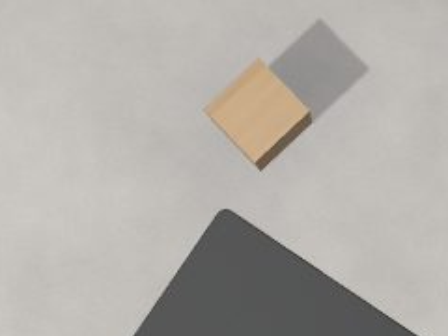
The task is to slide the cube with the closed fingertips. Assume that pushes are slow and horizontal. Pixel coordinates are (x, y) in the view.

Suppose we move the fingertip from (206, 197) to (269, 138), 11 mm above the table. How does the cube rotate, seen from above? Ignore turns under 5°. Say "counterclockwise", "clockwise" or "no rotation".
counterclockwise
